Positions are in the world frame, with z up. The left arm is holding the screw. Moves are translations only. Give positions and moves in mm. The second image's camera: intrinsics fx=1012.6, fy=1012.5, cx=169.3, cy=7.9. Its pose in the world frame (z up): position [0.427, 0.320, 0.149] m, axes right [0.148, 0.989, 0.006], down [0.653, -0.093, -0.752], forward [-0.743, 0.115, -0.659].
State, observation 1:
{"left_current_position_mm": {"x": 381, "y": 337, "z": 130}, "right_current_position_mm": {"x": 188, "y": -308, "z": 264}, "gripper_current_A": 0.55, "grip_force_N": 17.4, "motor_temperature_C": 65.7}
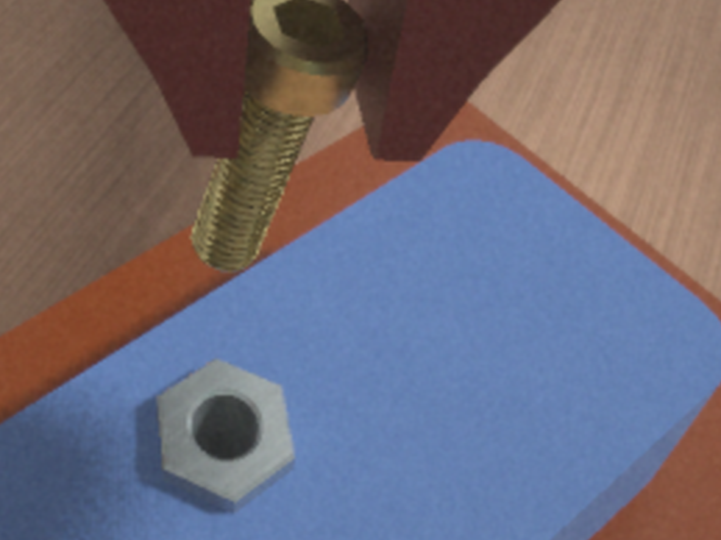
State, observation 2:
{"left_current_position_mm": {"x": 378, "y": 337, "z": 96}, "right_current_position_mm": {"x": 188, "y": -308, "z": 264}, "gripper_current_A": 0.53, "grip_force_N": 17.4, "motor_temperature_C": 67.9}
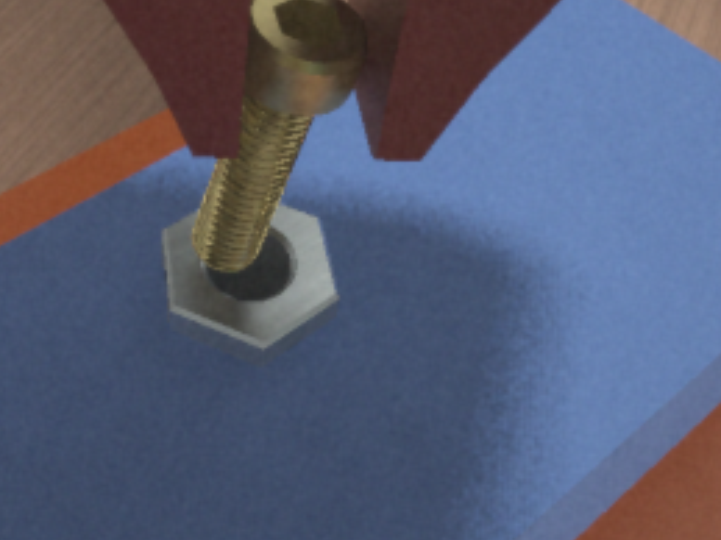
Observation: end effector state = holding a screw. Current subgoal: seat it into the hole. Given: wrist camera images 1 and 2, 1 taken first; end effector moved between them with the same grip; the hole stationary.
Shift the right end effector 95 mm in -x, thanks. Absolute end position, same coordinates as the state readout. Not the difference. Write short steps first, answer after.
Now at {"x": 188, "y": -308, "z": 264}
Move by {"x": -95, "y": 0, "z": 0}
x: 188 - 95 = 93
y: -308 + 0 = -308
z: 264 + 0 = 264
Answer: {"x": 93, "y": -308, "z": 264}
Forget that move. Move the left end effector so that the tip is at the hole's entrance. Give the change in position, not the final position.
{"x": 0, "y": 2, "z": -2}
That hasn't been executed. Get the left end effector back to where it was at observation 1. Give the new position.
{"x": 381, "y": 337, "z": 130}
